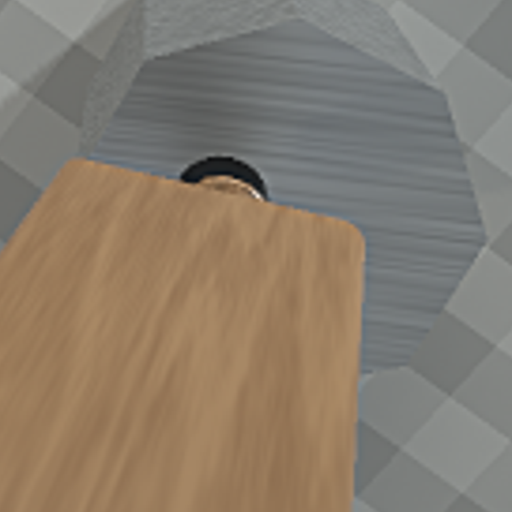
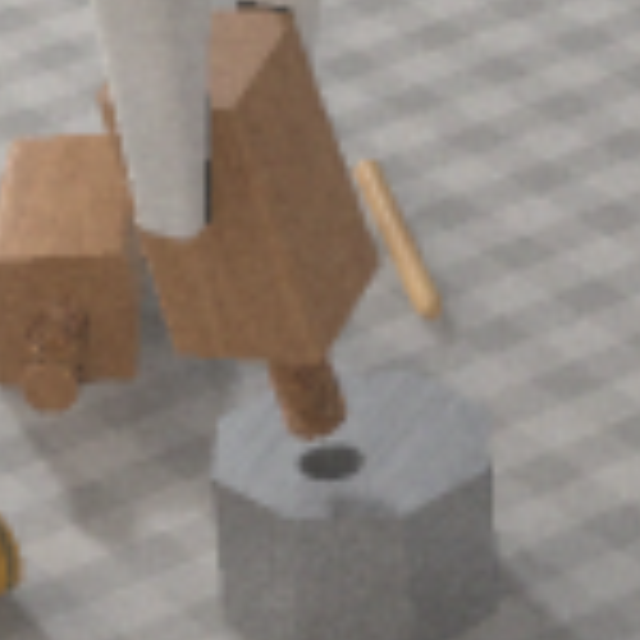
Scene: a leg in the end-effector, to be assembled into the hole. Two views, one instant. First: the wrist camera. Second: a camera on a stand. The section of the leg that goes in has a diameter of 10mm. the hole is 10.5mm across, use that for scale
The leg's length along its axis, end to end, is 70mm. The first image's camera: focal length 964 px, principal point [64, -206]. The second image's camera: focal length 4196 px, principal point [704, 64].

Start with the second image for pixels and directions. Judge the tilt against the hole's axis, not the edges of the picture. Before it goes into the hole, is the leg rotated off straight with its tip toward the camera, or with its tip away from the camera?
It's rotated with its tip away from the camera.
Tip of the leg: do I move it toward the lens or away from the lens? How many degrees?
Toward the lens, 8°
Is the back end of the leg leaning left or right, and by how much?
Left, 12°
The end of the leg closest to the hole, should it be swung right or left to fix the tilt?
It should be swung left.
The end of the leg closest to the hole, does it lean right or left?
It leans right.
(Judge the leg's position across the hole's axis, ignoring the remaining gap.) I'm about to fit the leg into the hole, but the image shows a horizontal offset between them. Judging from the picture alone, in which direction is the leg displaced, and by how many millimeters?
Left, 1.6 mm.
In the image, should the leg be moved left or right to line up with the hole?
Right
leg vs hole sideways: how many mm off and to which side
1.6 mm, left
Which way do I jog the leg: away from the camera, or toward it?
toward
